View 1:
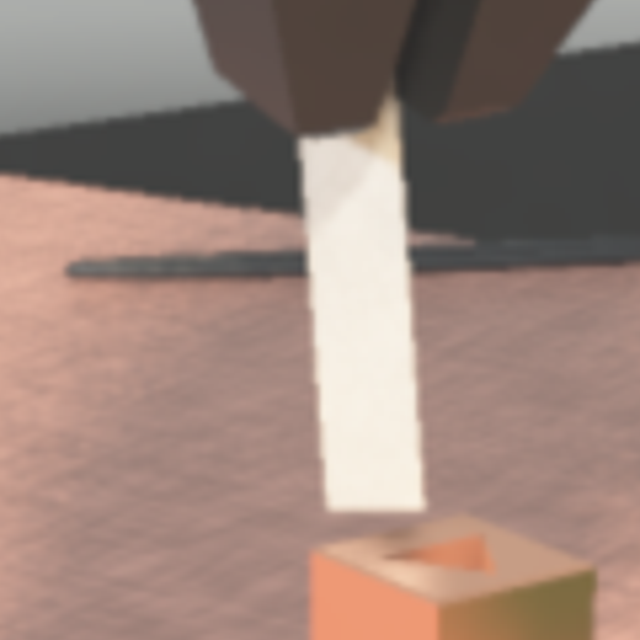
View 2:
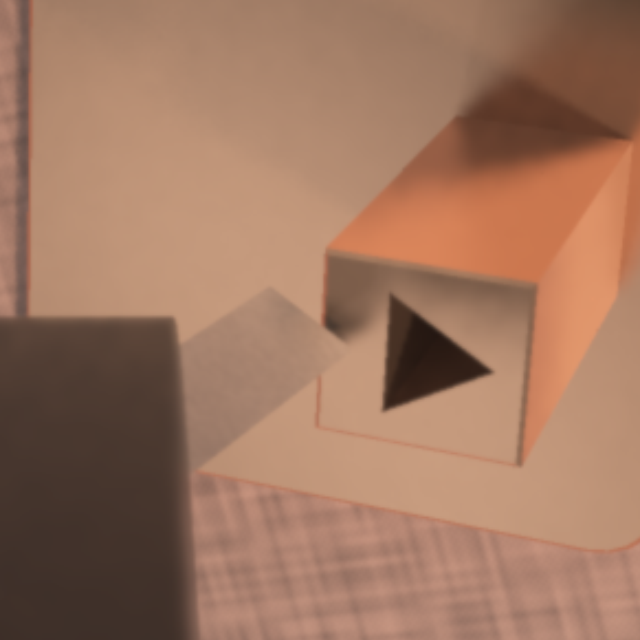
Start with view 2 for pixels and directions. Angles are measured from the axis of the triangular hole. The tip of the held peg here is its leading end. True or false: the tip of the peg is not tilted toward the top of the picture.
True
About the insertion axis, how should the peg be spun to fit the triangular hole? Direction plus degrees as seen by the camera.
CW 4°
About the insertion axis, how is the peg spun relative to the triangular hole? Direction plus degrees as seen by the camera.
CCW 4°
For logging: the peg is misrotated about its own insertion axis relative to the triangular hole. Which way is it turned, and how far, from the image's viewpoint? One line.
counterclockwise 4 degrees
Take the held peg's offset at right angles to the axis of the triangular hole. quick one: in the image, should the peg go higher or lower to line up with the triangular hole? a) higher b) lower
b
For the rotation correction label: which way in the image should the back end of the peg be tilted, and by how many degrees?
Right, 7°
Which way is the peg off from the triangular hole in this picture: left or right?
left
